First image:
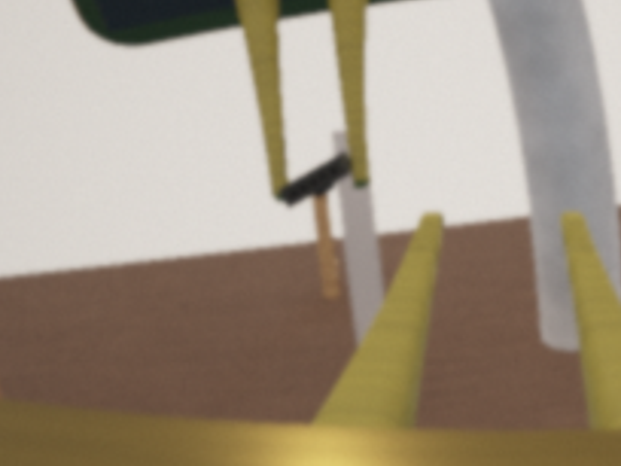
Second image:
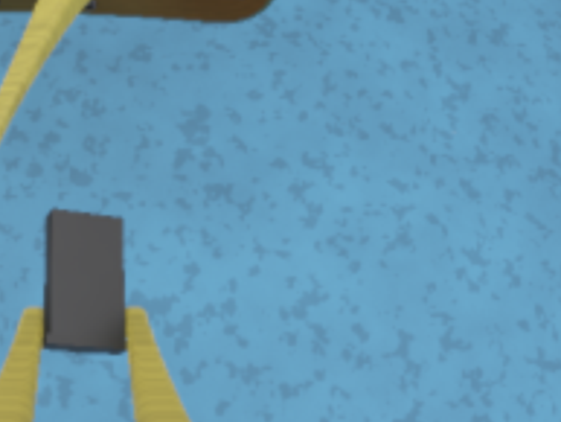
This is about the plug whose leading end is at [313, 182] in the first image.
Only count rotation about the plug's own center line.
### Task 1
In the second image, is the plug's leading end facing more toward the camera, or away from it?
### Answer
Away
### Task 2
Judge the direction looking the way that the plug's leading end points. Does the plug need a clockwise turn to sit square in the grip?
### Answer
No
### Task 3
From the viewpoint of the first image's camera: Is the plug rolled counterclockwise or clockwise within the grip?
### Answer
Counterclockwise
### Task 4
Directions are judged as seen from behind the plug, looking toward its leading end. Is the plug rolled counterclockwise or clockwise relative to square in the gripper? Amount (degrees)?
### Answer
Clockwise, 20°
